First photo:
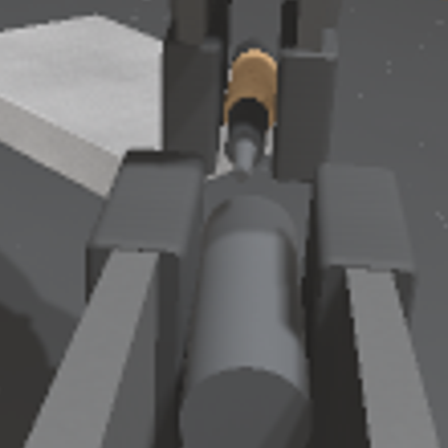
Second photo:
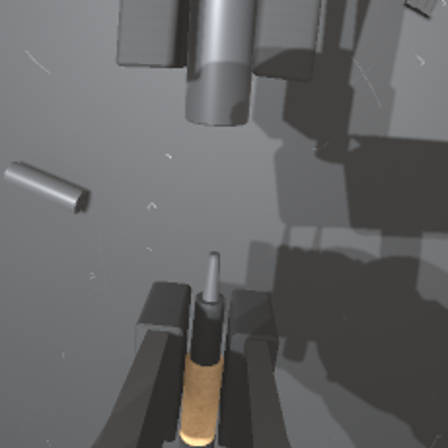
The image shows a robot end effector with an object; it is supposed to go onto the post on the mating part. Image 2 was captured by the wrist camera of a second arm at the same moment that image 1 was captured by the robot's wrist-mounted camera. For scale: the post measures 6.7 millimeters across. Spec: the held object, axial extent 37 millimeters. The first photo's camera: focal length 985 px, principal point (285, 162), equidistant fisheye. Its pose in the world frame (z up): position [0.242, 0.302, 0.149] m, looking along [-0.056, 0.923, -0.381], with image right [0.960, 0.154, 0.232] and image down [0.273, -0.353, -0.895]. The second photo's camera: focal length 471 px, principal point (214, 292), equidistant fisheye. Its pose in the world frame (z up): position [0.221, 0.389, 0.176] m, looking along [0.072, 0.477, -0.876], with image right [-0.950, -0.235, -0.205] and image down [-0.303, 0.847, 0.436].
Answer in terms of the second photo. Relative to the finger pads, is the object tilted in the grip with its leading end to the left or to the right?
Right

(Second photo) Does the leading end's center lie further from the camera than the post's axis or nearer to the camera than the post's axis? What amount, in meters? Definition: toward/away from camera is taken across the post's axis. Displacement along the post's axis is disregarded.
Nearer, 0.003 m

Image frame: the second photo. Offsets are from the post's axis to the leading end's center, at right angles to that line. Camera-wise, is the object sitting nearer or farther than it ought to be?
nearer

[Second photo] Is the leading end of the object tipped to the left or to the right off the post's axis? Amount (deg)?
Right, 1.8°

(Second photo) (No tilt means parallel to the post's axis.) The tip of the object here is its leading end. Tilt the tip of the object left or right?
Left
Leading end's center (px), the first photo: (248, 237)
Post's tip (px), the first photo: (241, 176)
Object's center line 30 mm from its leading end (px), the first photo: (246, 378)
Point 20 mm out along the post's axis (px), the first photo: (233, 241)
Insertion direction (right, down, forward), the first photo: [0.01, -0.38, 0.92]
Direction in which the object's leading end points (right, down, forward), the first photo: [-0.03, -0.33, 0.94]
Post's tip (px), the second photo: (214, 253)
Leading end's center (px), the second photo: (216, 120)
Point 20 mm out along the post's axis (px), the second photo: (225, 150)
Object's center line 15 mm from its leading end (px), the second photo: (221, 32)
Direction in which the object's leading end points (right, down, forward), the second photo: [-0.06, 0.86, 0.51]
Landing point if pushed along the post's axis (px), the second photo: (204, 259)
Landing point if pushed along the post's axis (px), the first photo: (256, 153)

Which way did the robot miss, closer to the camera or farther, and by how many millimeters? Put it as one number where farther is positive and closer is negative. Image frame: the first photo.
-4 mm

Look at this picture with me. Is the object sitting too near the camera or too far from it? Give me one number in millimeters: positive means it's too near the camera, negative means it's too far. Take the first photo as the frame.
+4 mm
